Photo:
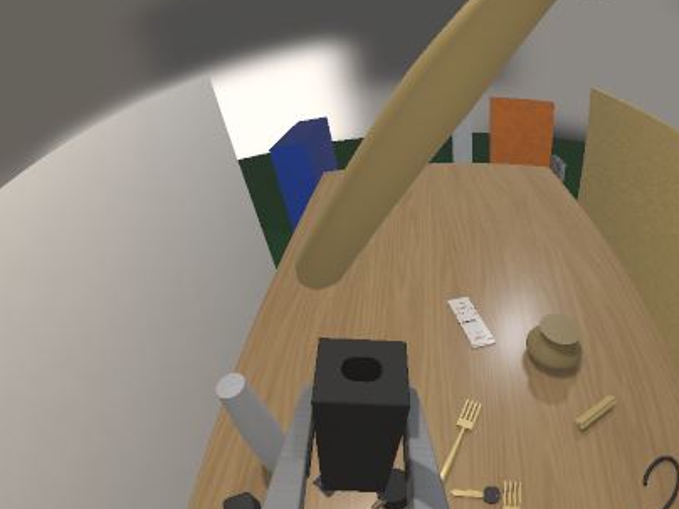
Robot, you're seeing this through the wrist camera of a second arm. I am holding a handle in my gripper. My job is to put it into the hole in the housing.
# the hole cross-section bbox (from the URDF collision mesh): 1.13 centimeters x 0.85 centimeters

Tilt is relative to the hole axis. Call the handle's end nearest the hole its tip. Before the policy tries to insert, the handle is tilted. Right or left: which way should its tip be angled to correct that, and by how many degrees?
Right, 25 degrees
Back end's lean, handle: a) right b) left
a
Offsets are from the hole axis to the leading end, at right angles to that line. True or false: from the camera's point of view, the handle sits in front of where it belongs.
True
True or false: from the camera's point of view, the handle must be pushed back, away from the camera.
True
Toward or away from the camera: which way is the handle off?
Toward the camera
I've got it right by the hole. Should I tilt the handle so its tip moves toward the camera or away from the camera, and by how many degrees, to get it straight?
Tip toward the camera, 11°
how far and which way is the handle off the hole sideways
11.8 mm left
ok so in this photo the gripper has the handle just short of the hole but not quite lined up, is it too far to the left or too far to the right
too far to the left
